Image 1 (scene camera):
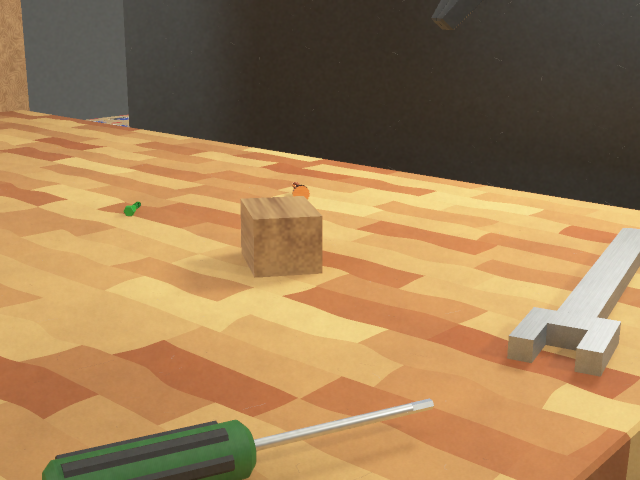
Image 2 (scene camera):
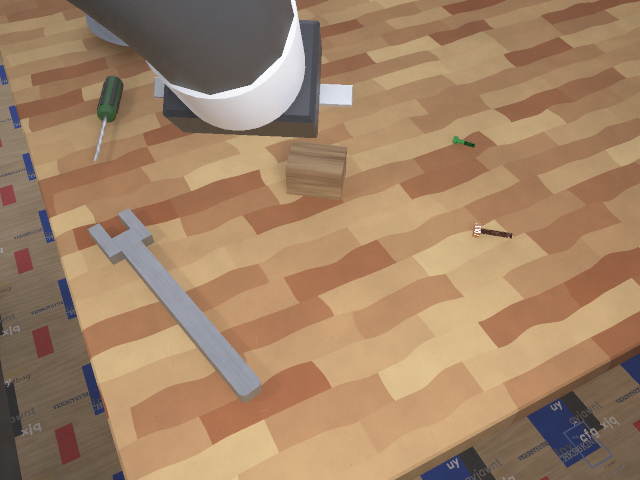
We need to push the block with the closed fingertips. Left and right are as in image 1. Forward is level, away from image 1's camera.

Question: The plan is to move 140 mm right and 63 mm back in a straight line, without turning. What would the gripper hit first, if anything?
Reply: Nothing
